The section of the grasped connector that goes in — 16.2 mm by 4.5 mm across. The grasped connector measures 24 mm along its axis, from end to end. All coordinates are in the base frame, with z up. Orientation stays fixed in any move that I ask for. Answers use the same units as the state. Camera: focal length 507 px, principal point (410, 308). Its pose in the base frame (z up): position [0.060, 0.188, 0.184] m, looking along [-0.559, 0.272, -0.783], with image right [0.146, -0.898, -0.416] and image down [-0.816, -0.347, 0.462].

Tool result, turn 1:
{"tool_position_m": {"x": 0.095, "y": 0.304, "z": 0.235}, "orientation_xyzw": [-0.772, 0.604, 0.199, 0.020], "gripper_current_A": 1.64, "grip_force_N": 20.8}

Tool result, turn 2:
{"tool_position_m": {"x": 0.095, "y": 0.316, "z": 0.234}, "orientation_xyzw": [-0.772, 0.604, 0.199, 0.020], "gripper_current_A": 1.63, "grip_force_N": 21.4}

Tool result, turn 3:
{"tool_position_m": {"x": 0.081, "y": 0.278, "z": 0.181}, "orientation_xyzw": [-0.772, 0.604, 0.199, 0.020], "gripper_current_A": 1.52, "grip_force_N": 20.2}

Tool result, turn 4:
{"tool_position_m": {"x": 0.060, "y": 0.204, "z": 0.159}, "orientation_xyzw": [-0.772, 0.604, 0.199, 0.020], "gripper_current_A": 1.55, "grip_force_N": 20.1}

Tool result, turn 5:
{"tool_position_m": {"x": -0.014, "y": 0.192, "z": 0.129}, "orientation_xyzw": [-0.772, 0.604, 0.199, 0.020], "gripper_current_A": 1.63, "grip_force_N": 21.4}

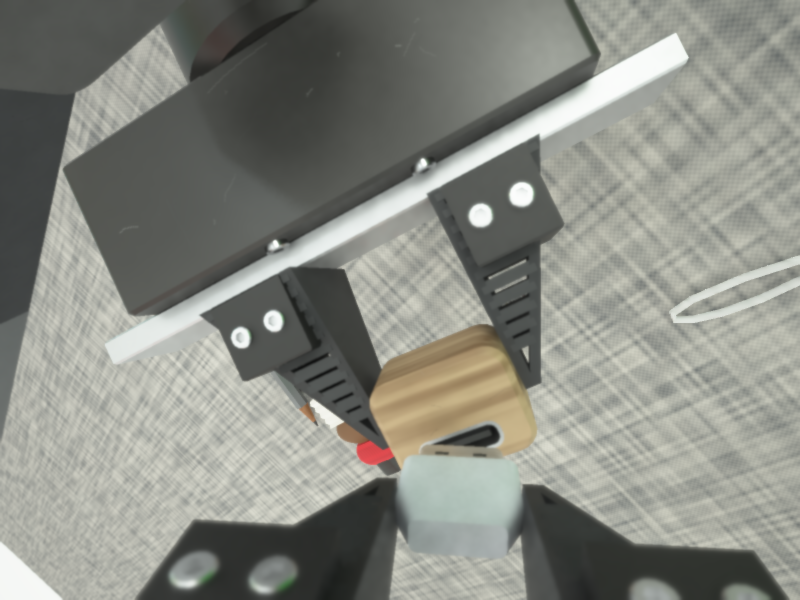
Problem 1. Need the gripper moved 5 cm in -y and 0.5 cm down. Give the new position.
{"x": -0.014, "y": 0.142, "z": 0.124}
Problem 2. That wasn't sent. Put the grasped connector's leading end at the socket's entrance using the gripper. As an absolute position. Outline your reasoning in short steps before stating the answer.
Now at {"x": -0.014, "y": 0.192, "z": 0.129}
Move by {"x": -0.001, "y": 0.001, "z": -0.004}
x: -0.014 - 0.001 = -0.015
y: 0.192 + 0.001 = 0.193
z: 0.129 - 0.004 = 0.125
So: {"x": -0.015, "y": 0.193, "z": 0.125}
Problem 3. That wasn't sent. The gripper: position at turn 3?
{"x": 0.081, "y": 0.278, "z": 0.181}
